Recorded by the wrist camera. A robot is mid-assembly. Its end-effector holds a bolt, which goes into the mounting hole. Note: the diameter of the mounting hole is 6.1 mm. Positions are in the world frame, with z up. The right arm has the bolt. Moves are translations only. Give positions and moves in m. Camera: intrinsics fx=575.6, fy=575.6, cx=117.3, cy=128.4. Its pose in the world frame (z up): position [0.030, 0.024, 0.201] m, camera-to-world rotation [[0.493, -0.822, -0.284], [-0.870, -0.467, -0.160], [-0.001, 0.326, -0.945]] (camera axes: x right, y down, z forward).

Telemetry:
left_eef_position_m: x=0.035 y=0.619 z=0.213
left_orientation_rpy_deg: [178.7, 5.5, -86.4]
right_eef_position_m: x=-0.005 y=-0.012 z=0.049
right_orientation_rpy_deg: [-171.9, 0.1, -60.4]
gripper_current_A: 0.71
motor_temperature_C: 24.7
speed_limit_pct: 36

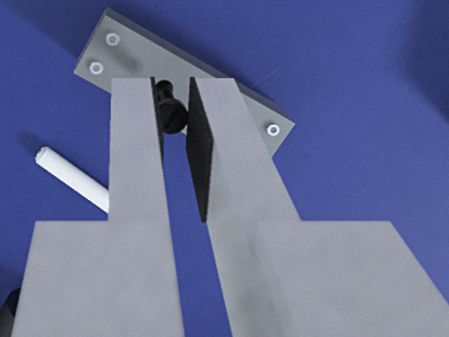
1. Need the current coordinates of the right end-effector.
x=-0.005 y=-0.012 z=0.049
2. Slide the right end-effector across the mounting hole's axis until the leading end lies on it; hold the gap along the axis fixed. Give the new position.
x=-0.005 y=-0.012 z=0.049
